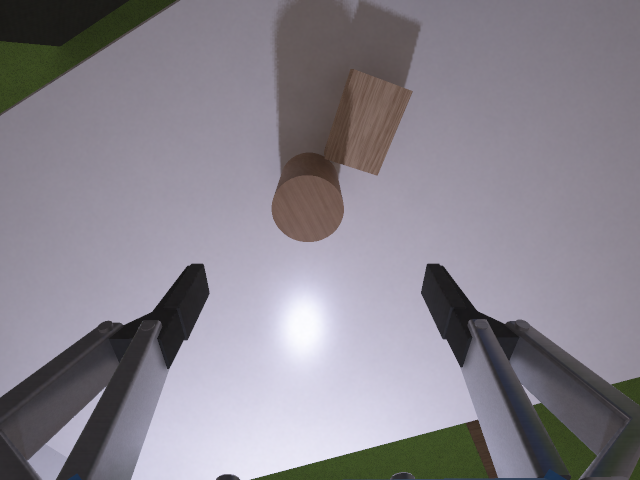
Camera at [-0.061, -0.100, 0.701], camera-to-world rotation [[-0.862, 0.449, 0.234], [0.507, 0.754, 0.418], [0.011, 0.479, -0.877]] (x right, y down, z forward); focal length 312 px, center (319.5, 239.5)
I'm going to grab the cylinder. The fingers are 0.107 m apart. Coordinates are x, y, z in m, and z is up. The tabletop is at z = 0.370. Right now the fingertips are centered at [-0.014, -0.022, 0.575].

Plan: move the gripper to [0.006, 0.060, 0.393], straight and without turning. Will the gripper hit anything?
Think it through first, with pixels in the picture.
Path of the gripper's tip: [315, 278] to [337, 243]
Height above the table: 0.205 m to 0.023 m
Nothing is in the way.
Answer: No
